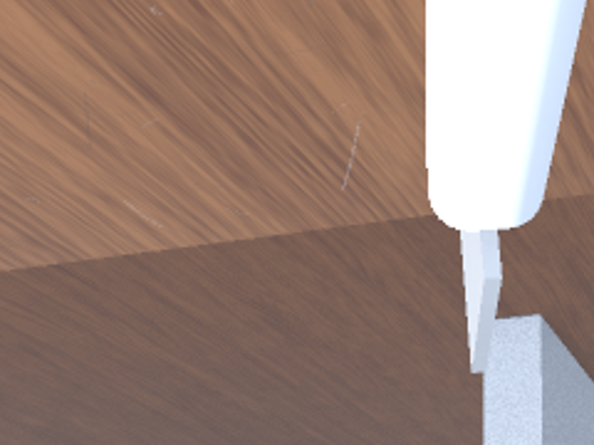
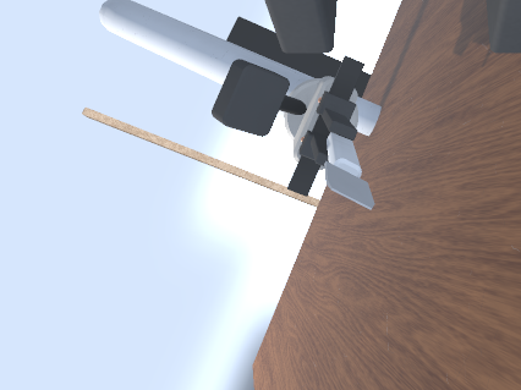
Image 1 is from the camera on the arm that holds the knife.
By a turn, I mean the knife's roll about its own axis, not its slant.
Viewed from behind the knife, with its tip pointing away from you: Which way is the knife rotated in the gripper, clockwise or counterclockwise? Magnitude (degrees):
Counterclockwise, 6 degrees

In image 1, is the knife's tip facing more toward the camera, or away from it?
Away

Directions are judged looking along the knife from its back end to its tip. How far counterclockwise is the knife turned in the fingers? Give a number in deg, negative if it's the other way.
6

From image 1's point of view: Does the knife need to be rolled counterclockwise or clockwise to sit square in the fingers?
Clockwise
